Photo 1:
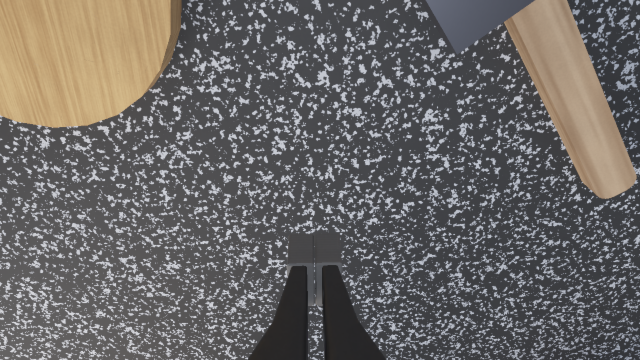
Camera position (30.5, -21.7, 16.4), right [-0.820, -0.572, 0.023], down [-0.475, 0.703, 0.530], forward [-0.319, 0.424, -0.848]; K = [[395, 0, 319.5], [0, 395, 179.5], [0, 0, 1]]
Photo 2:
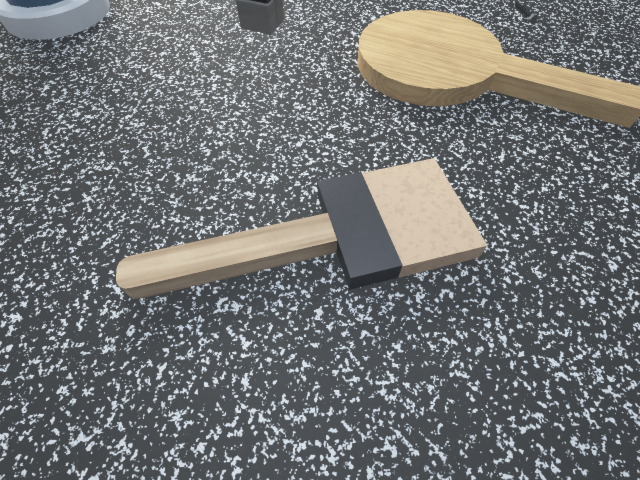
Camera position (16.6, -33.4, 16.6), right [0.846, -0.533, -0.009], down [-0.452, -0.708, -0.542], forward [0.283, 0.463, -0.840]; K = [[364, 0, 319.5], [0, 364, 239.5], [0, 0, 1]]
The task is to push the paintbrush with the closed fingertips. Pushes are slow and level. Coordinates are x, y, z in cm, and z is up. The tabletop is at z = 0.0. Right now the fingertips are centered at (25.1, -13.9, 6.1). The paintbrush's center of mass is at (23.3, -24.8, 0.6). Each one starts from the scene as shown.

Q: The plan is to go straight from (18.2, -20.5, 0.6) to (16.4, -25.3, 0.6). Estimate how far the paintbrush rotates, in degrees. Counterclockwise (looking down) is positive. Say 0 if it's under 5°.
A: 26

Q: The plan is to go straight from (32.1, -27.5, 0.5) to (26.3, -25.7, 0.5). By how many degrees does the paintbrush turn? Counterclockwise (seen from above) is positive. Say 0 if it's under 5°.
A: 0

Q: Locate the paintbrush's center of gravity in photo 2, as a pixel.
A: (340, 230)

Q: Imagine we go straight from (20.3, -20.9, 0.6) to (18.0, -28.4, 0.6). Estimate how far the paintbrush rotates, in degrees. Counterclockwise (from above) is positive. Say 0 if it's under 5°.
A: 44

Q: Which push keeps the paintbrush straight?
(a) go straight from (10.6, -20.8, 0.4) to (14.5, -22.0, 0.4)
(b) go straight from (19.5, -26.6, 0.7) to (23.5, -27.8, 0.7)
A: (a)
